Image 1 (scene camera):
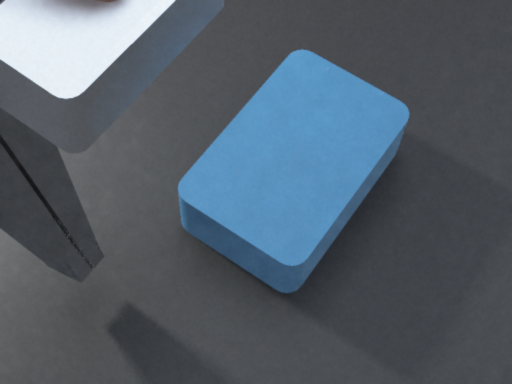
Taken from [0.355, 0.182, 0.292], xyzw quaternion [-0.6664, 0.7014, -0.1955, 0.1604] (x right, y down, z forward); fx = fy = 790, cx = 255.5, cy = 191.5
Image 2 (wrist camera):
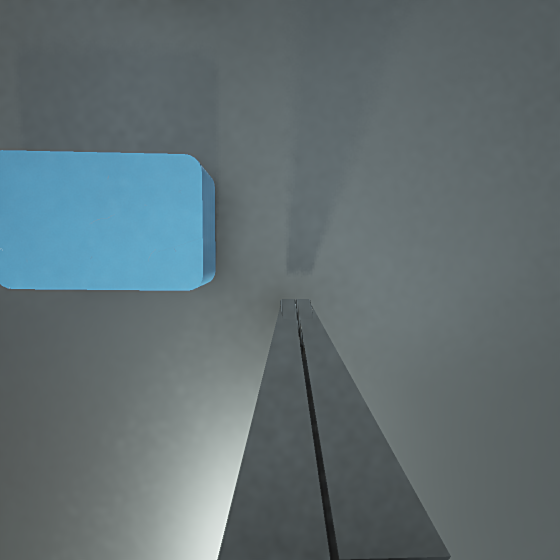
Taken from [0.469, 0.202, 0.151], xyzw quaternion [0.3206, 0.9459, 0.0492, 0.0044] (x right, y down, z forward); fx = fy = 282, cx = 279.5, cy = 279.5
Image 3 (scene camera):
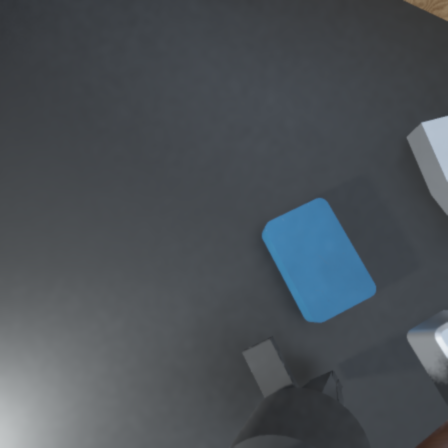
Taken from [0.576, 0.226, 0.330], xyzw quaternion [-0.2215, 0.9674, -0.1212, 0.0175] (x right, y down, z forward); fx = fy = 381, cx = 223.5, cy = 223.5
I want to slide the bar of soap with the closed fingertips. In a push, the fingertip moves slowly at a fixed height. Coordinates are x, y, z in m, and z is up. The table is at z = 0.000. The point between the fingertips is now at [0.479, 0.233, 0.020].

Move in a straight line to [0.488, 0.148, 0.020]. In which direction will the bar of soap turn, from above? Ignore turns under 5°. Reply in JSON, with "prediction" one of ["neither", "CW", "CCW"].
{"prediction": "CCW"}

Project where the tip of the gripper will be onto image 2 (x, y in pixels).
[165, 180]
